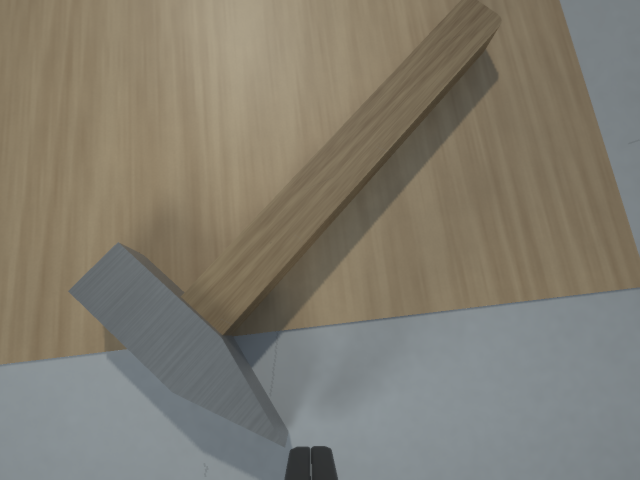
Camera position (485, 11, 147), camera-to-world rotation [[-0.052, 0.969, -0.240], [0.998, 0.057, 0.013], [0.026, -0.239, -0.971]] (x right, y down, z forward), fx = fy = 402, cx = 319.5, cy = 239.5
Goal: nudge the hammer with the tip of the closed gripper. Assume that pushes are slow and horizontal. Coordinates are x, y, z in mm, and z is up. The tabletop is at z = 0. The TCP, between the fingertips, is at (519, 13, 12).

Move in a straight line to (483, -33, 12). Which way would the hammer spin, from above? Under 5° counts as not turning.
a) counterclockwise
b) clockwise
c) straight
b

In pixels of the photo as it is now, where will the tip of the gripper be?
(174, 326)
